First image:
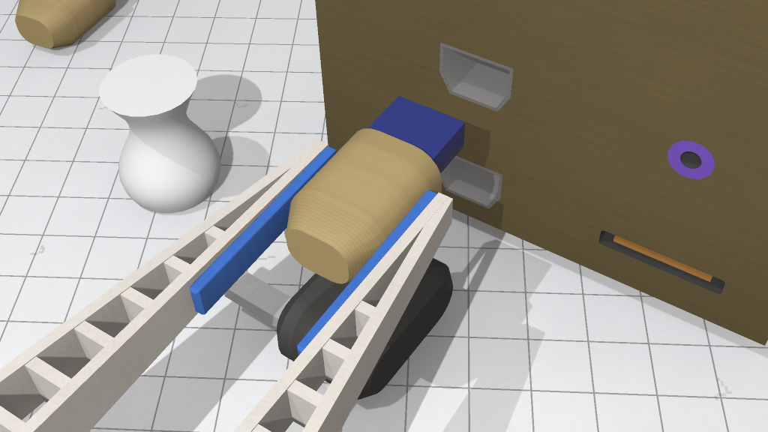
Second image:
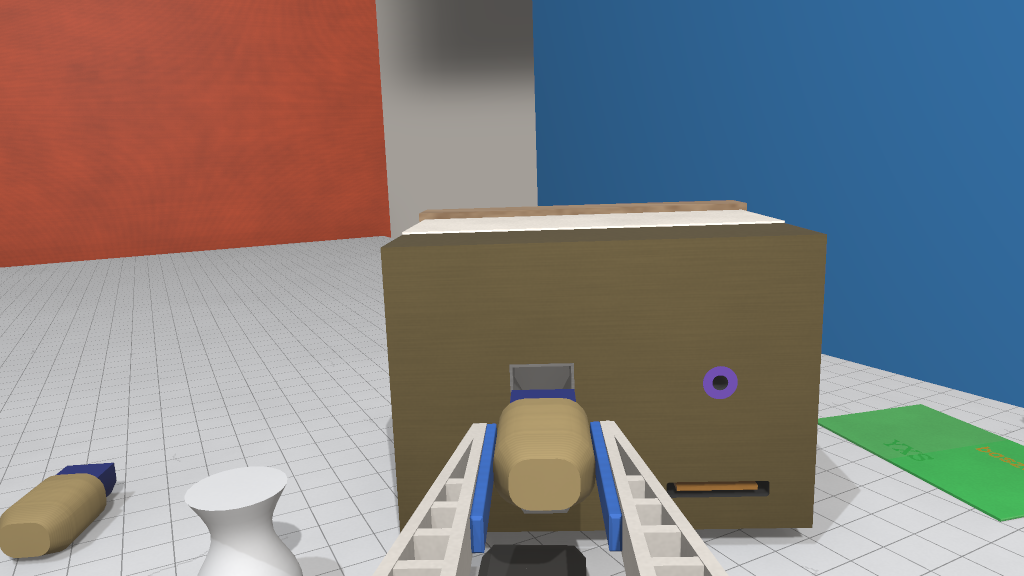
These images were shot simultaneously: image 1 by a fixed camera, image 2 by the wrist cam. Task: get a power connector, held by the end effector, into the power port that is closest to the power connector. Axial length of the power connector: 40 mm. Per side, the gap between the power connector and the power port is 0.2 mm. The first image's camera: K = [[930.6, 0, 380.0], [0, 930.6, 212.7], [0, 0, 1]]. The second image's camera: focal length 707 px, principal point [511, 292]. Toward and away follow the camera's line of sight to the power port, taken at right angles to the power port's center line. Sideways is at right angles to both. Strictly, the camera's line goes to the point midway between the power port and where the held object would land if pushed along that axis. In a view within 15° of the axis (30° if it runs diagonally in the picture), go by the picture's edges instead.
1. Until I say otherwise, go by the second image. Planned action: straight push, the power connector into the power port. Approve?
Yes. It's lined up and straight, so push it straight in.
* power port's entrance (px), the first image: [474, 79]
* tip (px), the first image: [431, 128]
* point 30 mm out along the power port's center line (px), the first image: [400, 162]
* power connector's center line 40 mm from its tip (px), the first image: [317, 256]
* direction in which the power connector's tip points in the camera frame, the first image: [0.55, -0.63, 0.56]
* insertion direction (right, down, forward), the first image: [0.54, -0.63, 0.56]
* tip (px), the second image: [543, 410]
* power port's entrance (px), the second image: [542, 386]
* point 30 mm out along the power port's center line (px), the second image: [543, 428]
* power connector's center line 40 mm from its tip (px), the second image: [544, 484]
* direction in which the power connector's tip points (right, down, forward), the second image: [0.04, -0.19, 0.98]
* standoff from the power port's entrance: 18.3 mm
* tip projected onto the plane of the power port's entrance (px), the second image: [542, 386]
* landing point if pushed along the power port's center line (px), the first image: [475, 79]
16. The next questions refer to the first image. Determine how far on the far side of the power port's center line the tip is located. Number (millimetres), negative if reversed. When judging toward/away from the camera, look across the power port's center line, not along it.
-0.1
